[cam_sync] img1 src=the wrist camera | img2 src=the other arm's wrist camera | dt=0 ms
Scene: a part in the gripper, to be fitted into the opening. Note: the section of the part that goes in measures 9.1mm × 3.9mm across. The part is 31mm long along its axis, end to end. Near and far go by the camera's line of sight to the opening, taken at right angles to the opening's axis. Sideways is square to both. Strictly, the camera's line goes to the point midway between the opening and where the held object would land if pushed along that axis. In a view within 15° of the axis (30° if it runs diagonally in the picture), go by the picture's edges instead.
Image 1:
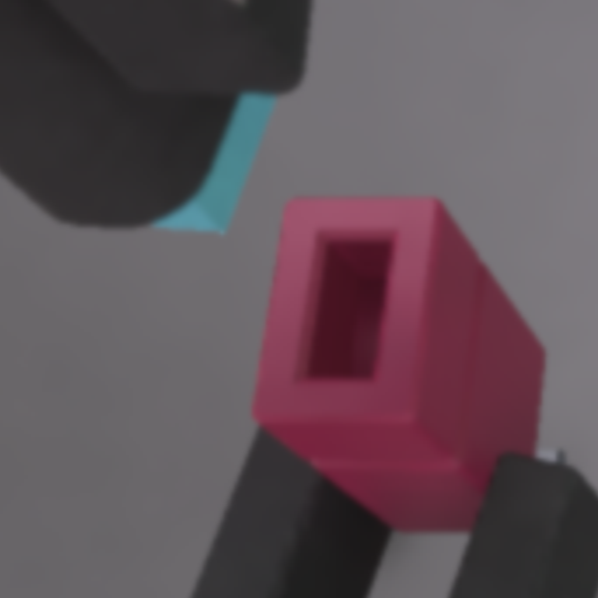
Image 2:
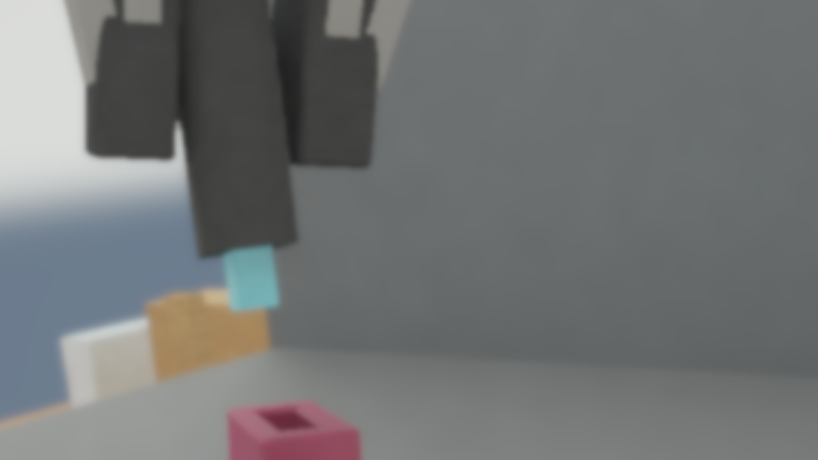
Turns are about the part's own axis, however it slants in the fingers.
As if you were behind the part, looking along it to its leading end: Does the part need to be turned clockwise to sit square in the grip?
No
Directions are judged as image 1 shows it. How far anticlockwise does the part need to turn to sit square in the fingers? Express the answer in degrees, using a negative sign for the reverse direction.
8
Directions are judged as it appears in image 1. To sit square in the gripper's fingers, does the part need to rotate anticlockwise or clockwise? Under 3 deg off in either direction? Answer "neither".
Anticlockwise
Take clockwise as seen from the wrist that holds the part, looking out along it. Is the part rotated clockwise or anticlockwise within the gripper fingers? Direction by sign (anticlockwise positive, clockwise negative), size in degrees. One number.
-8
